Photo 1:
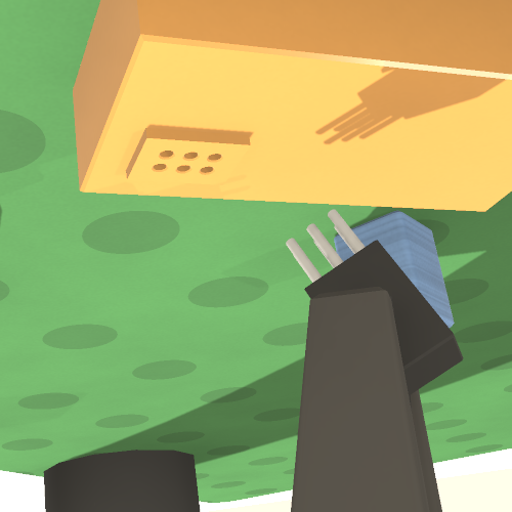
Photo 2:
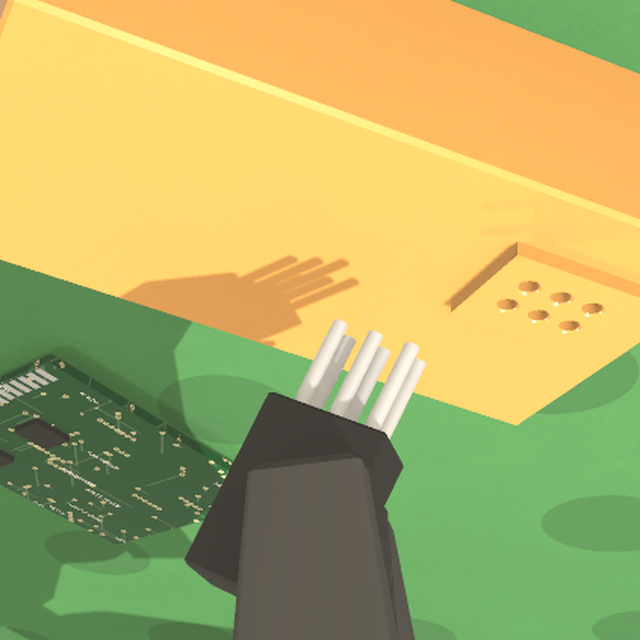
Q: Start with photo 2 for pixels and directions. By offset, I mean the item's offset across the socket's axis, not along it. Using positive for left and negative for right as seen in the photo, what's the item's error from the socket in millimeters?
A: +15 mm
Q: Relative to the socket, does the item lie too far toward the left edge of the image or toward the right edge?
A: It lies too far toward the left edge.
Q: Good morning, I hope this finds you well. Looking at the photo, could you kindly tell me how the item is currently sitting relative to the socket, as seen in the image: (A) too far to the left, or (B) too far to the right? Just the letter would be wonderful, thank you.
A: A
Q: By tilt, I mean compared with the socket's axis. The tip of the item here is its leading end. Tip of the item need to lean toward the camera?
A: No
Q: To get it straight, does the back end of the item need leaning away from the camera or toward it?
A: Toward the camera
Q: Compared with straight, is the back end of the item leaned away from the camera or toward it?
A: Away from the camera
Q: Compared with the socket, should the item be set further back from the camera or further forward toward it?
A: Further back
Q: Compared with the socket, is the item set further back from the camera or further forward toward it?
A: Further forward
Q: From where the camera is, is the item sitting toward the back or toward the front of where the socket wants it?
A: front
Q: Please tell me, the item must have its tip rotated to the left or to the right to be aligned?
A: To the left.
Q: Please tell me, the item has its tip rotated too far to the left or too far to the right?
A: Too far to the right.
